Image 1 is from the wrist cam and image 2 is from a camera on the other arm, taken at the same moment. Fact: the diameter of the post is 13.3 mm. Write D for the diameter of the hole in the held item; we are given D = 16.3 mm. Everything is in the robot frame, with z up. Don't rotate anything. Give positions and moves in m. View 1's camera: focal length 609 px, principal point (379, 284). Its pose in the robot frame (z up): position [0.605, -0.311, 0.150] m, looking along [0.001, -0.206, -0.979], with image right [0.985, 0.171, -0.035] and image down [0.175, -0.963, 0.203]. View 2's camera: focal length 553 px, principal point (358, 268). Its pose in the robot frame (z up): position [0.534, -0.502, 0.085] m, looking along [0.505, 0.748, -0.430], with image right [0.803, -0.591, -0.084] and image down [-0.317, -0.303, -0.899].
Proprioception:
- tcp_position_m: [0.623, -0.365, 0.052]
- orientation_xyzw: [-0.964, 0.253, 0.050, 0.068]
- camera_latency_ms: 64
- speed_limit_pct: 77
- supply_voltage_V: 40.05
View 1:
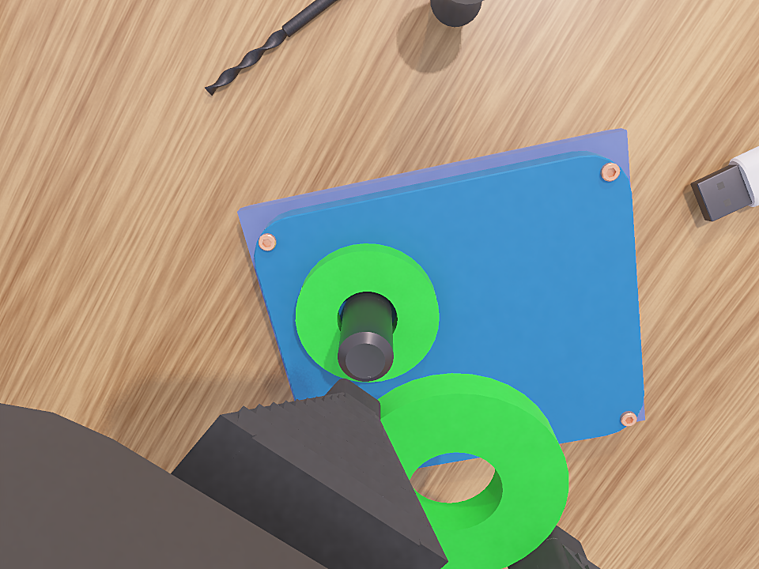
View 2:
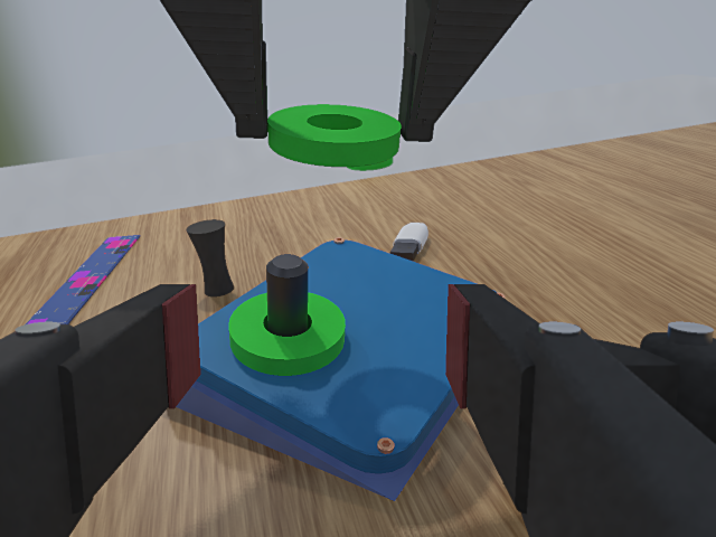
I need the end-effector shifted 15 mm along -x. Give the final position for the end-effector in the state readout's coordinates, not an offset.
[0.608, -0.365, 0.052]

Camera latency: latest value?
64 ms
